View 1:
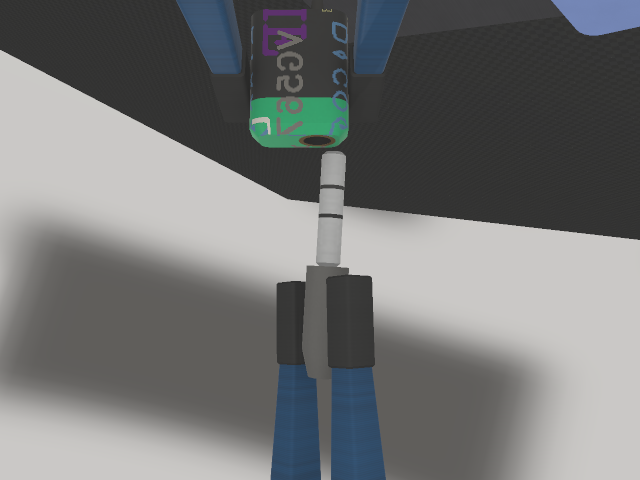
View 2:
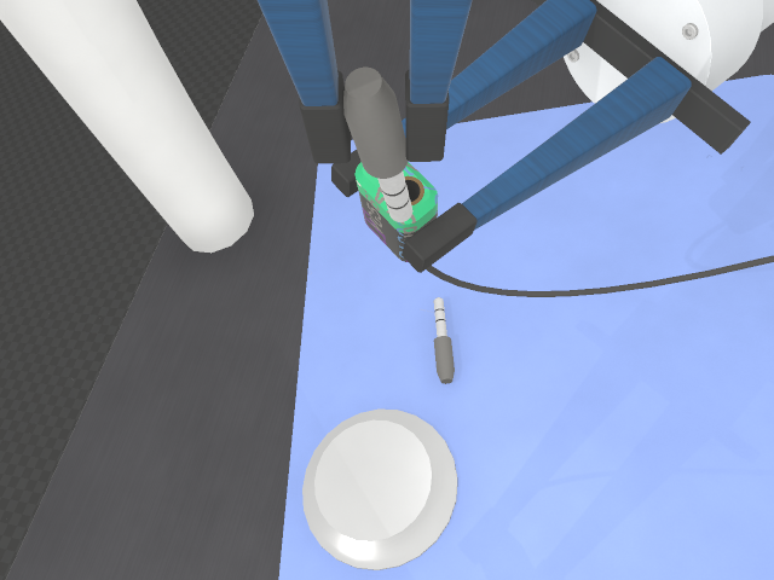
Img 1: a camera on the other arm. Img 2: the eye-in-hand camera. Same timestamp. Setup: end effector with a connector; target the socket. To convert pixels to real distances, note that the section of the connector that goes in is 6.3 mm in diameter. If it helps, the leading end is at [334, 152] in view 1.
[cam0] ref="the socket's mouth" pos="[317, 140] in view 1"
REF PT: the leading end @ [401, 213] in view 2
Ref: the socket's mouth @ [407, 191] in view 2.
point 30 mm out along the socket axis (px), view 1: [317, 259]
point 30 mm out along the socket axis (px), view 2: [403, 132]
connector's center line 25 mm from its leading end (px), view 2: [388, 168]
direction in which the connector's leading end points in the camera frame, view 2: [0.15, 0.32, 0.94]
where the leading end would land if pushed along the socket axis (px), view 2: [401, 215]
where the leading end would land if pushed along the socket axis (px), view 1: [334, 147]
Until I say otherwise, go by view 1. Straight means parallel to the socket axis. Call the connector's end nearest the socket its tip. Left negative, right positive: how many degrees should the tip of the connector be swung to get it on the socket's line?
-3.3°
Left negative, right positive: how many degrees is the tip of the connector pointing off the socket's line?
3.3°
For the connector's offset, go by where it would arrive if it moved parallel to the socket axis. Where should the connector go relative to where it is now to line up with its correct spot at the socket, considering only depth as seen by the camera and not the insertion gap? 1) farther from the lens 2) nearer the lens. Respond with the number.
2
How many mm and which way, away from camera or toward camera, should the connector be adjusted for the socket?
6.1 mm toward the camera.
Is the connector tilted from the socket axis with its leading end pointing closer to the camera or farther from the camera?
closer
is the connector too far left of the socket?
no
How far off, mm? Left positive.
-4.4 mm
